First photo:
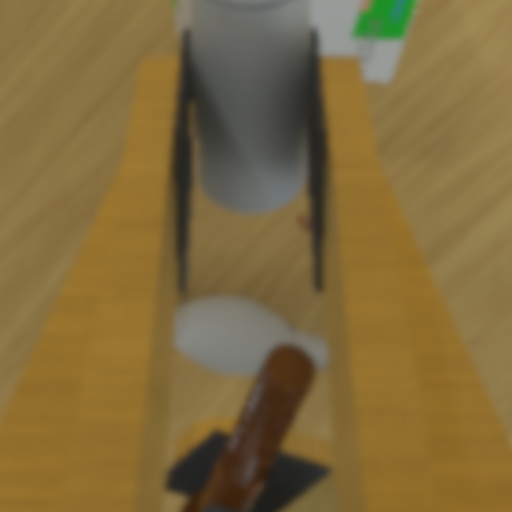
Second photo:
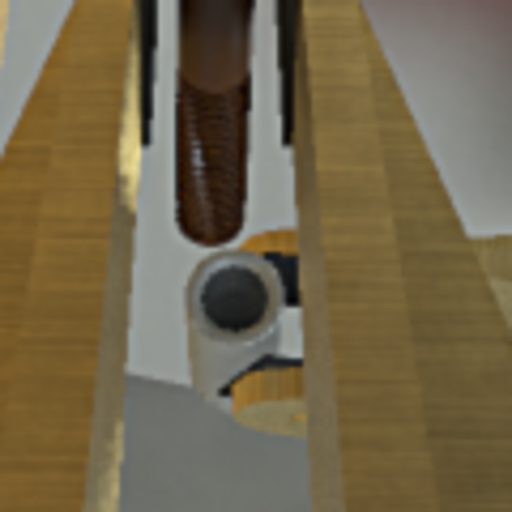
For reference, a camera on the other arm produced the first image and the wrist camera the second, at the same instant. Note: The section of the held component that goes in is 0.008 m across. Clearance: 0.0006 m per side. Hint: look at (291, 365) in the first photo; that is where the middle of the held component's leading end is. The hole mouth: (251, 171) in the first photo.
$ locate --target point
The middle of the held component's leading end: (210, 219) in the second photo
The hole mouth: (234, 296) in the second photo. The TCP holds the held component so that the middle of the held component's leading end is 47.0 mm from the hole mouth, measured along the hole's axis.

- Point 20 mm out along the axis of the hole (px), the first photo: (252, 269)

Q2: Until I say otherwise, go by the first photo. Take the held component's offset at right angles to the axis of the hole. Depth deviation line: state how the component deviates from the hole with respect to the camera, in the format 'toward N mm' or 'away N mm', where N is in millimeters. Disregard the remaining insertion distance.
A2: away 3 mm

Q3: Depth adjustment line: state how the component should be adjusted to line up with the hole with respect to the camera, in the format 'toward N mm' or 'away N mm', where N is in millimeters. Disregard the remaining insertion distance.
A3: toward 3 mm
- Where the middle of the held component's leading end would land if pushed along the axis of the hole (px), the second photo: (212, 336)
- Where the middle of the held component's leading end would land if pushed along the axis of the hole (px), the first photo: (295, 153)

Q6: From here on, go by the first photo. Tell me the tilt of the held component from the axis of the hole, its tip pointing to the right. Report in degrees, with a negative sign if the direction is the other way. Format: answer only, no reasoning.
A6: 15

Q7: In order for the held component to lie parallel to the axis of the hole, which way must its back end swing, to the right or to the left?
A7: Right
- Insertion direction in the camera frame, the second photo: [0.03, 0.53, 0.85]
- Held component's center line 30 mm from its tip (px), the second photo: (214, 49)

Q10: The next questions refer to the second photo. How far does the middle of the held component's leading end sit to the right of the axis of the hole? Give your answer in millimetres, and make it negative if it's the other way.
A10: -3
